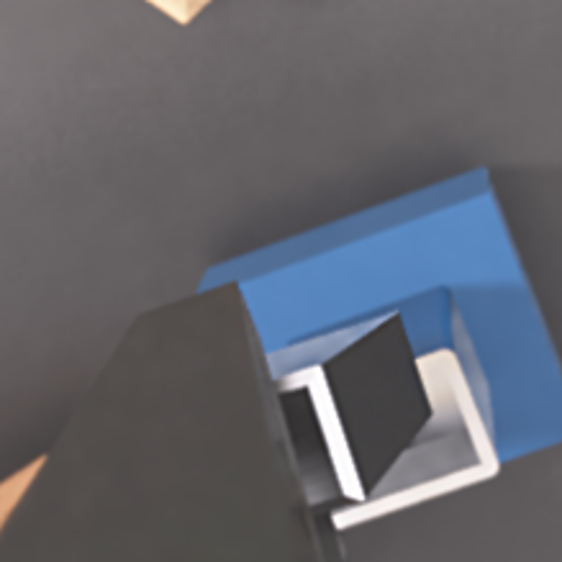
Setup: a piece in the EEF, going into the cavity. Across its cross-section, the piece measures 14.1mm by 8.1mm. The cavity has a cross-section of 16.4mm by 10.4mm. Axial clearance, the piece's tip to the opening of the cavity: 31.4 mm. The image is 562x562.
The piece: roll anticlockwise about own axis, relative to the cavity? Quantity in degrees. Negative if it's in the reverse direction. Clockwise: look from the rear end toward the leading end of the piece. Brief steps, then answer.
Across its leading end, its midline runs from (317, 347) to (344, 429)
Matched to the cavity, that would run from (316, 347) to (345, 429)
So it's rolled about 1° clockwise
Answer: -1
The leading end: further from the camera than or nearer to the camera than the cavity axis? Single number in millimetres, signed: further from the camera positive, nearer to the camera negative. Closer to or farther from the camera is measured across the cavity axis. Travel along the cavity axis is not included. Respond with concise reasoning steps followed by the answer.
Leading end at (331, 388), cavity at (381, 443)
Gap along the axis ≈ 31.4 mm
Pushed straight in, it lands at (347, 286)
Its miss has a component of 151.6 px nearer to the camera
Scale that way ≈ 10.25 px/mm
Offset = 151.6 / 10.25 = 14.8 mm
Answer: -14.8
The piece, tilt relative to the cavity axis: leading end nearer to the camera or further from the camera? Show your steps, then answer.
Leading end at (331, 388)
10 mm back along its center line: (307, 407)
If it were straight, that would be at (324, 431)
The difference has a component of 21.0 px nearer to the camera
At about 13.44 px/mm, that's 21.0 / 13.44 = 1.6 mm
Its rear end leans asin(1.6 / 10) = 9° that way, so its leading end points further from the camera
Answer: further
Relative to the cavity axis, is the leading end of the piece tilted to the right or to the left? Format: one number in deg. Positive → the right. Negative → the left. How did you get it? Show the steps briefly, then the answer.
Leading end at (331, 388)
10 mm back along its center line: (307, 407)
If it were straight, that would be at (324, 431)
The difference has a component of 19.5 px to the left
At about 13.97 px/mm, that's 19.5 / 13.97 = 1.4 mm
Its rear end leans asin(1.4 / 10) = 8° that way, so its leading end points to the right
Answer: +8
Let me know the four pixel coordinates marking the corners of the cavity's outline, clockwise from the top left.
(281, 421), (443, 364), (482, 464), (321, 520)
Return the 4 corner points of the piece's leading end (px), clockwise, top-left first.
(242, 371), (394, 322), (422, 405), (268, 453)
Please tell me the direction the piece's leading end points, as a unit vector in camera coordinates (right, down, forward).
[0.22, 0.04, 0.98]
